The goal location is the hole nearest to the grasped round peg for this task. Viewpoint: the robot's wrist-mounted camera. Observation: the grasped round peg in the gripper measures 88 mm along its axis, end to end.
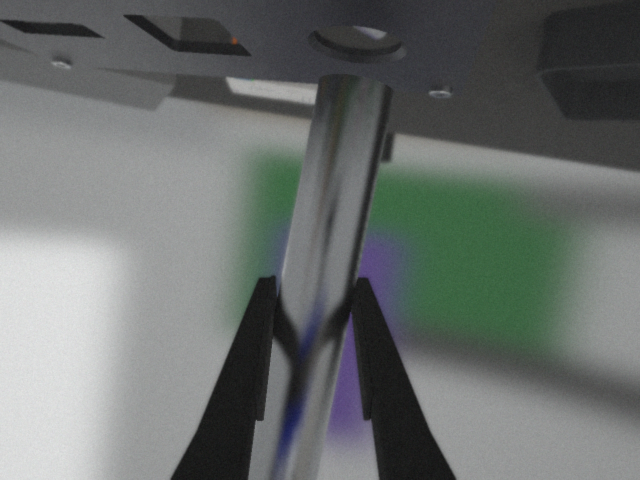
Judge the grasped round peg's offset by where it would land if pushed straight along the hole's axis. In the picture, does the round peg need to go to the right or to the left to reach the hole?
It needs to go to the left.

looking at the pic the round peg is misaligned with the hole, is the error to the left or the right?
to the right

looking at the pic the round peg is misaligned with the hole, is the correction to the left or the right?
to the left

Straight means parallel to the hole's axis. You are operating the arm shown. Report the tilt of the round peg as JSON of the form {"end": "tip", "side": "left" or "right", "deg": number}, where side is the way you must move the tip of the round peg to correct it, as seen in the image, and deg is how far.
{"end": "tip", "side": "left", "deg": 3.1}
